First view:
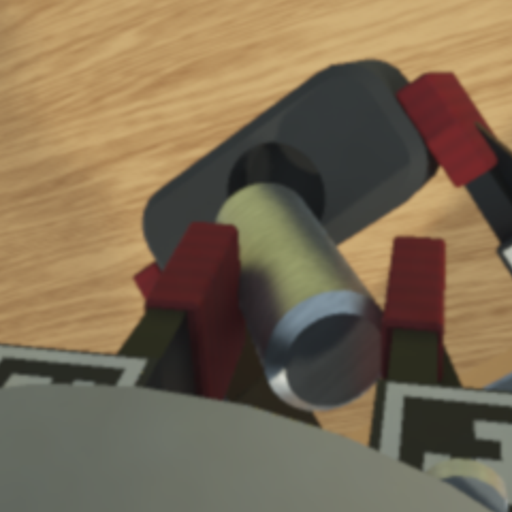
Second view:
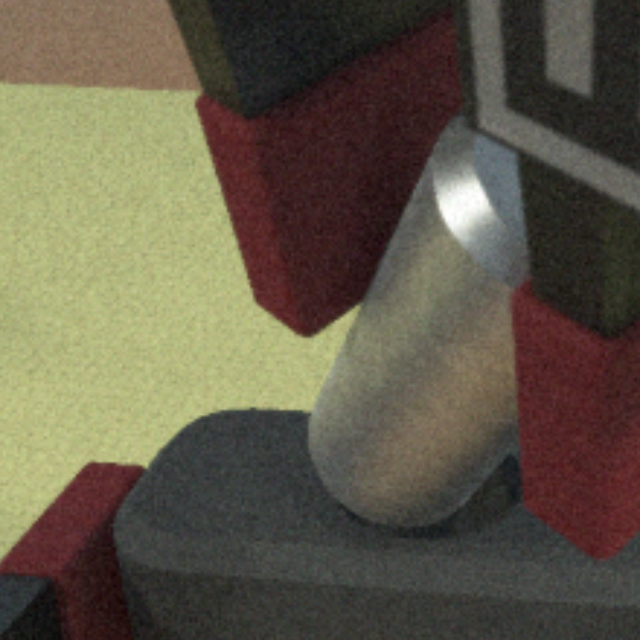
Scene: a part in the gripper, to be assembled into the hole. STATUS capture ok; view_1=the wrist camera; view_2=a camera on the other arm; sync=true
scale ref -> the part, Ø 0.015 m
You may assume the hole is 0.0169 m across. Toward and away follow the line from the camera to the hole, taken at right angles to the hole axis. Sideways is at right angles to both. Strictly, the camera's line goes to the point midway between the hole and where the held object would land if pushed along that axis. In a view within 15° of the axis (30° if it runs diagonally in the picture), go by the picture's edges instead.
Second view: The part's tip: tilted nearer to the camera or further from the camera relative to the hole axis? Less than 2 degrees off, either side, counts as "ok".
further
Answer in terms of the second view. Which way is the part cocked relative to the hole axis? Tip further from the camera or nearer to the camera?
further
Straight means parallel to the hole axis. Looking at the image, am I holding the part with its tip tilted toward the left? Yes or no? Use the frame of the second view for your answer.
Yes
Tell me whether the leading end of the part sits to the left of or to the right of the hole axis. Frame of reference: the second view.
left
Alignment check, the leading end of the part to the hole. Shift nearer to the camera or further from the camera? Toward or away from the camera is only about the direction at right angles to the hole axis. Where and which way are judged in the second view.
further
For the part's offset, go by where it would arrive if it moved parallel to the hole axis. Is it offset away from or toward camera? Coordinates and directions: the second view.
Toward
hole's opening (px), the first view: (275, 194)
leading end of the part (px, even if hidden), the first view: (260, 225)
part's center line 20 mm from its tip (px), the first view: (293, 285)
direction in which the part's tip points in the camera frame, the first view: [-0.28, -0.25, 0.92]
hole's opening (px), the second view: (429, 479)
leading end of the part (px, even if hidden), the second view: (392, 448)
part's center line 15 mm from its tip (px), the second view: (446, 367)
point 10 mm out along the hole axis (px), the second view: (426, 380)
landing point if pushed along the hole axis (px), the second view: (394, 496)
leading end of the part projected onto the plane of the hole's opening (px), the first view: (273, 217)
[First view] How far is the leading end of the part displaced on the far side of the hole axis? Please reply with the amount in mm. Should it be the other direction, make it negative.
2.3
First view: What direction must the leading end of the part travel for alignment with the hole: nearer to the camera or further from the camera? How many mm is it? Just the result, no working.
2.3 mm nearer
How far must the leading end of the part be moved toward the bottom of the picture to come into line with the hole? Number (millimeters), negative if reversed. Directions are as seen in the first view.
-3.0
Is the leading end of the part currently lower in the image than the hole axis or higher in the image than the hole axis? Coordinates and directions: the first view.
lower
